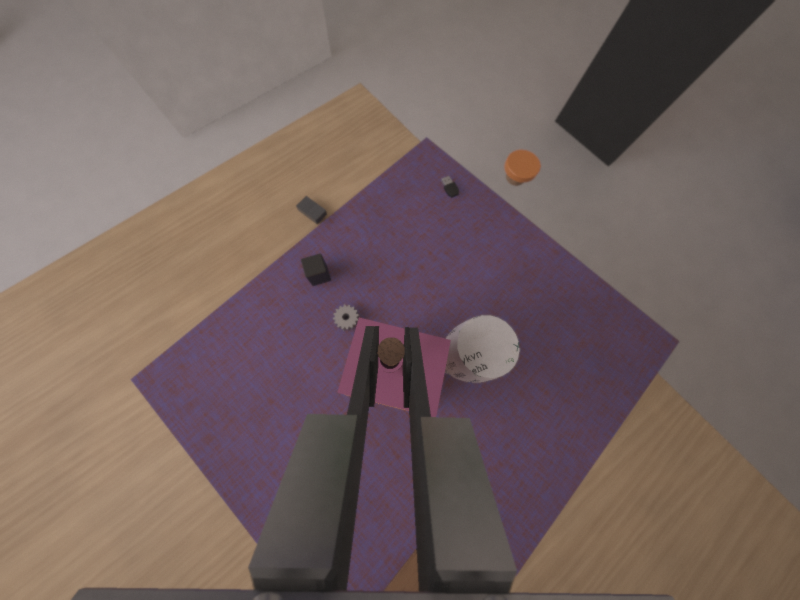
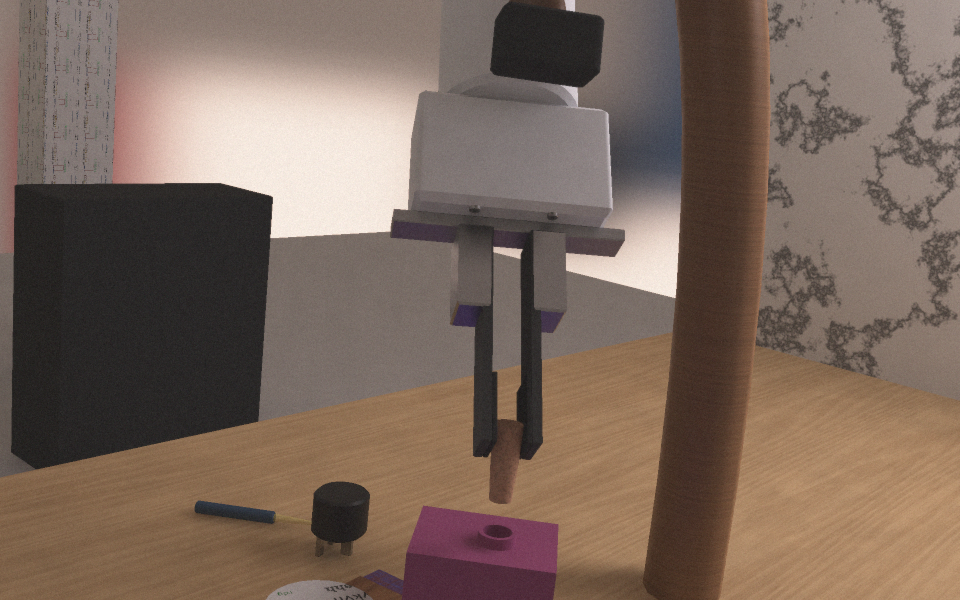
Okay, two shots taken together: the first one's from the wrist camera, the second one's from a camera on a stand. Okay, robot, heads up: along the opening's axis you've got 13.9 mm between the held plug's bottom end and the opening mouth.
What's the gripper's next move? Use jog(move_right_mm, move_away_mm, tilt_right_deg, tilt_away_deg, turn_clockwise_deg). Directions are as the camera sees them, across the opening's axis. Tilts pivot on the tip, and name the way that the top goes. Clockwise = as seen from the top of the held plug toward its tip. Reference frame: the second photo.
jog(0.4, 0.1, 0, -1, 0)
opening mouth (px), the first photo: [389, 358]
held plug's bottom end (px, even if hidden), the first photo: [390, 356]
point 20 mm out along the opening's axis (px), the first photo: [390, 355]
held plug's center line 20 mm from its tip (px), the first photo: [390, 353]
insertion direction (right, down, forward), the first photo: [-0.03, 0.28, 0.96]
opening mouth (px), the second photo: [497, 531]
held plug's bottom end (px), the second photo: [500, 499]
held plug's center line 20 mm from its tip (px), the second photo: [505, 453]
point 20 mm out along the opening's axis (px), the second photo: [502, 485]
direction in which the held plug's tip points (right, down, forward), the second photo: [-0.10, 0.98, 0.19]
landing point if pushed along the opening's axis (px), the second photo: [496, 531]
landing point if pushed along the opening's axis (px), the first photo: [390, 358]

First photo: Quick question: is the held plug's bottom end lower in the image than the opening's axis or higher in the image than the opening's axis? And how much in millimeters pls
0 mm
